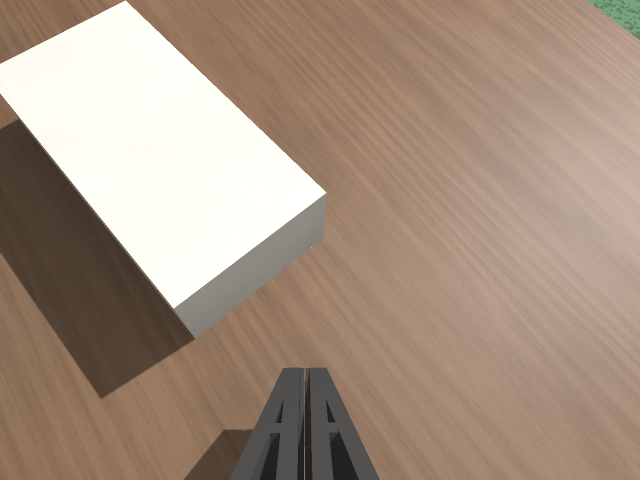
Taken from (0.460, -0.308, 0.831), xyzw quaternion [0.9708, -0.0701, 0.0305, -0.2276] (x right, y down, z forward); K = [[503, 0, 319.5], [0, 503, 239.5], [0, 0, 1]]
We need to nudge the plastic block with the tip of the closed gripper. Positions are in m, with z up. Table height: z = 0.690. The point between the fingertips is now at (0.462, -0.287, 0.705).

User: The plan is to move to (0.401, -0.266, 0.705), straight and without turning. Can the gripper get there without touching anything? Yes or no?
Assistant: Yes
